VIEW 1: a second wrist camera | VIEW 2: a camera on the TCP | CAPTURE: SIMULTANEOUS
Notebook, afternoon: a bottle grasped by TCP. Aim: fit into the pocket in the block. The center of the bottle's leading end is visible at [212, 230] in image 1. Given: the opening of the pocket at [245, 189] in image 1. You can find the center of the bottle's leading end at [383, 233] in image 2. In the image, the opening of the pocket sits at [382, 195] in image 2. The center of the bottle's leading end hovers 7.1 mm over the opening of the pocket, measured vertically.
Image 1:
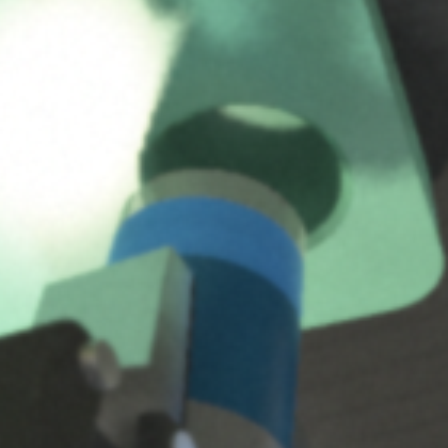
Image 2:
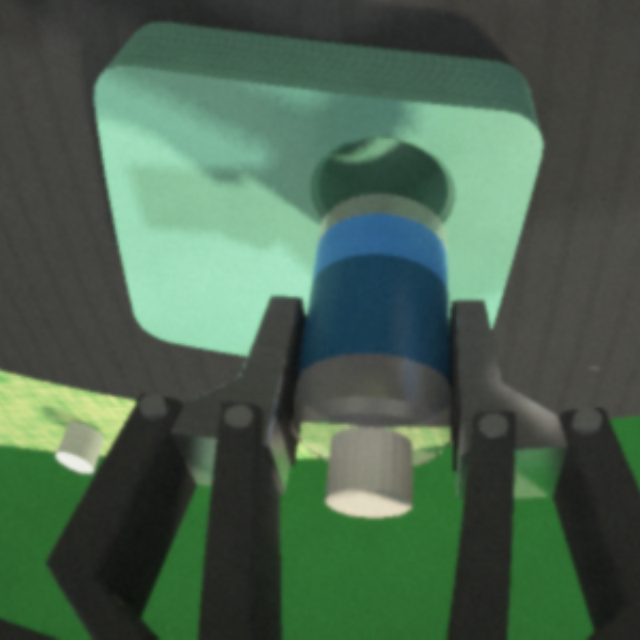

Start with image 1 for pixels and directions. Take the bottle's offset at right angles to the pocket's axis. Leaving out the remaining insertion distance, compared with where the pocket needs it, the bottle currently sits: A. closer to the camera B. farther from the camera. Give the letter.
B
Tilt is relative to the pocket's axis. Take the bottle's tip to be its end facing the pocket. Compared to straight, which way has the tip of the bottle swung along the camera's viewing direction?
Toward the camera
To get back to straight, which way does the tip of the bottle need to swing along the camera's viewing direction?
Away from the camera
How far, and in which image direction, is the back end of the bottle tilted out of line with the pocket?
3° to the left
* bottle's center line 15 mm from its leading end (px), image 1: [200, 301]
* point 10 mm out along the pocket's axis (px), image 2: [380, 223]
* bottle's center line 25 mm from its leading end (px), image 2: [378, 319]
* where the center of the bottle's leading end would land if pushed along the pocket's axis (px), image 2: [384, 212]
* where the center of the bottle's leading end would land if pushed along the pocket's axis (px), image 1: [215, 200]
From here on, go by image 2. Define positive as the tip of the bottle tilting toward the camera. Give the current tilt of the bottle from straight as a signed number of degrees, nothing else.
3
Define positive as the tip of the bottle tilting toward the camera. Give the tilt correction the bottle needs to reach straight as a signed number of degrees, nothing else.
-3
